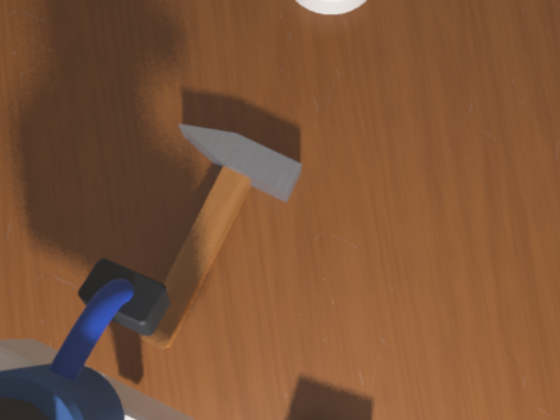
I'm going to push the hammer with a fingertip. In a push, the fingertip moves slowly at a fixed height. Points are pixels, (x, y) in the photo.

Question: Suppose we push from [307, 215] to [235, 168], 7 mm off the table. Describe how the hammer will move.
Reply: It slides along with almost no turn.
